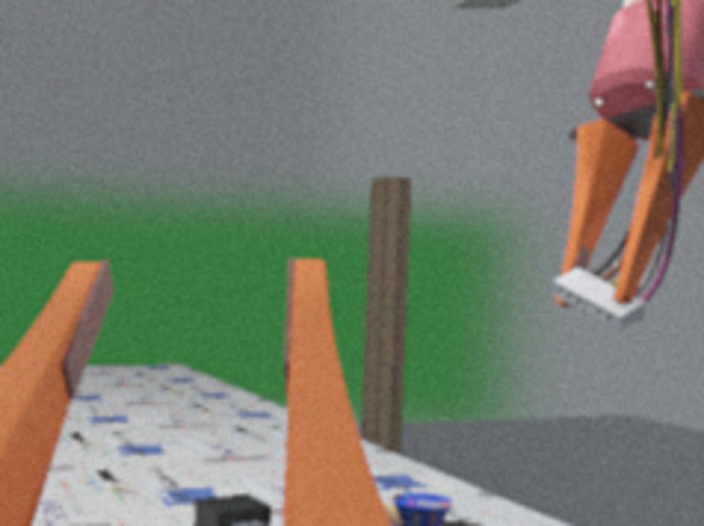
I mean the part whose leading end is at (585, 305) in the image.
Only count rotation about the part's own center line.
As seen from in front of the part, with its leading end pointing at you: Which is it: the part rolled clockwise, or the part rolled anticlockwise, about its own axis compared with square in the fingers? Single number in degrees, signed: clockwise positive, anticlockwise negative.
29
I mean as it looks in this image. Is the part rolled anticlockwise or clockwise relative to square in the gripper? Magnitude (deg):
29° clockwise
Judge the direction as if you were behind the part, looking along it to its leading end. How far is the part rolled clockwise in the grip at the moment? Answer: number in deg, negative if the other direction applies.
-29
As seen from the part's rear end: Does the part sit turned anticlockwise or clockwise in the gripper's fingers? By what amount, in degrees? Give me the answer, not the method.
29° anticlockwise
